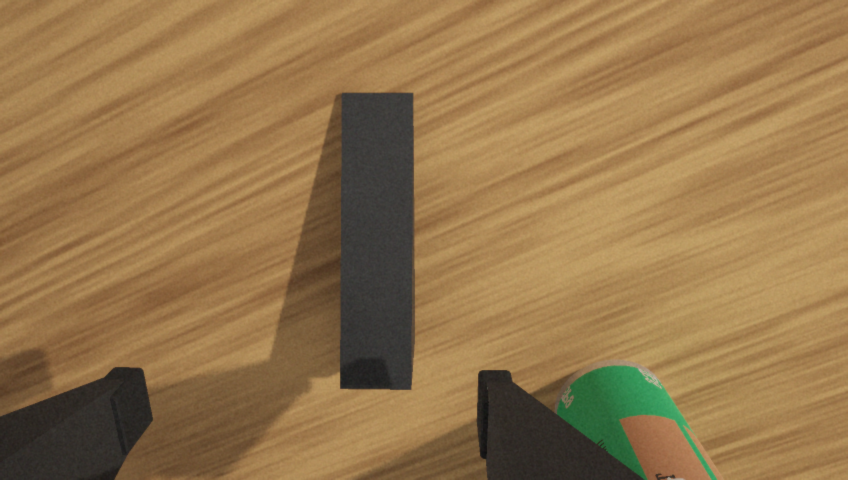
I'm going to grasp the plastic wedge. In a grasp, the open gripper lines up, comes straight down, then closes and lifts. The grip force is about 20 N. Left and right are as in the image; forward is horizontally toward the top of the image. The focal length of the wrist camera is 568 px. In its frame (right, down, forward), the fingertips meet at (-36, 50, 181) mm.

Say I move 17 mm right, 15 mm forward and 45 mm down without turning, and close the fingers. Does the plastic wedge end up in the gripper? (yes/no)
no
